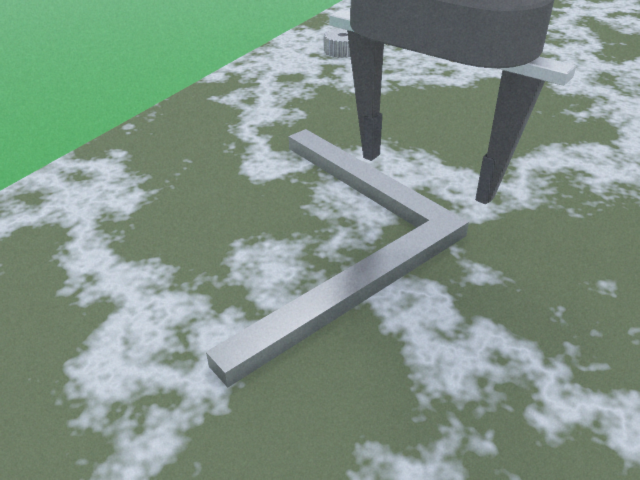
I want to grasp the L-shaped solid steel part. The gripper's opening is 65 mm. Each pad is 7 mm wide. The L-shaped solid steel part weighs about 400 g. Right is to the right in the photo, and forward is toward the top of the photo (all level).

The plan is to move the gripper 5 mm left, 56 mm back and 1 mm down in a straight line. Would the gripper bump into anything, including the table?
No
